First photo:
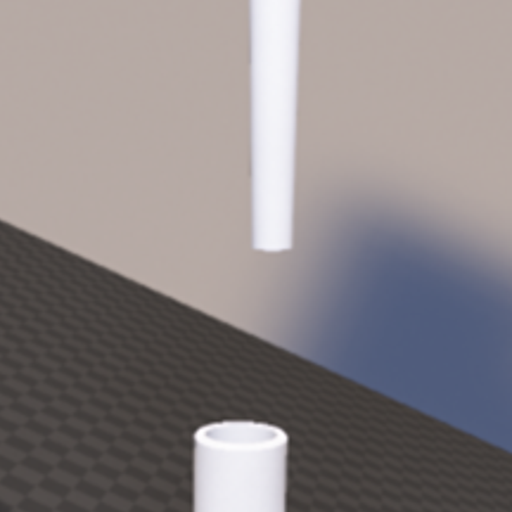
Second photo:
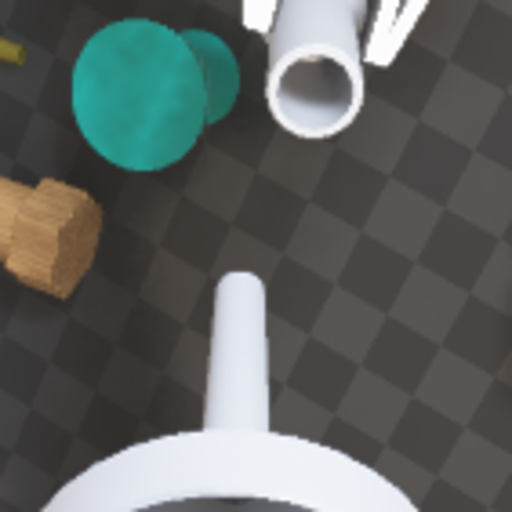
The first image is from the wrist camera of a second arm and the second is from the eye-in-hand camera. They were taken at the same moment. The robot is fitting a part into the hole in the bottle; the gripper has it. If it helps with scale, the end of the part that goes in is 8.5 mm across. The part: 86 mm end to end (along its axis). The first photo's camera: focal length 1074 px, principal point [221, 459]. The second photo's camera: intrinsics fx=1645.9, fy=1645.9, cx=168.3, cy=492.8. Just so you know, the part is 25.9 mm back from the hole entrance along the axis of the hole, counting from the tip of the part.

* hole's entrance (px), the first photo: [241, 434]
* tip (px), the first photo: [271, 247]
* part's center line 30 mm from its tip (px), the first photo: [274, 55]
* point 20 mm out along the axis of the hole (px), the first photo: [243, 303]
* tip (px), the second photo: [240, 293]
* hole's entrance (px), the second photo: [315, 92]
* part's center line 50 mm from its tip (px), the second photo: [234, 485]
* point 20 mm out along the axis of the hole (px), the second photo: [317, 139]
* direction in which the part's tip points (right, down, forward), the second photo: [0.05, -0.54, 0.84]
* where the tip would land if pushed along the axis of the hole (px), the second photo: [243, 222]
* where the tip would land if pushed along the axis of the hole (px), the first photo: [267, 399]
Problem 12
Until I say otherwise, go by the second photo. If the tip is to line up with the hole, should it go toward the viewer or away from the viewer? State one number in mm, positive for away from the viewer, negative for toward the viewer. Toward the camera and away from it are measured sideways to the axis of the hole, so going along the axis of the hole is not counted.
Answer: -20.3
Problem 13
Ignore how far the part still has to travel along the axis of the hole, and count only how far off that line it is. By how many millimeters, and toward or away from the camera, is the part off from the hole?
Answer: 20.3 mm away from the camera.
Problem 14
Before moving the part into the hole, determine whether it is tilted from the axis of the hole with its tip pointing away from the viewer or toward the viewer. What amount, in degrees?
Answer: toward, 1.3°
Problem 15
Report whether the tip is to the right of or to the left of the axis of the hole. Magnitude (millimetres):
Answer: left, 10.6 mm
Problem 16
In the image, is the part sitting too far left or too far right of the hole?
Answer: Left
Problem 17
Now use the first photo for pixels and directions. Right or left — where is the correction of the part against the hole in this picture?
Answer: Left
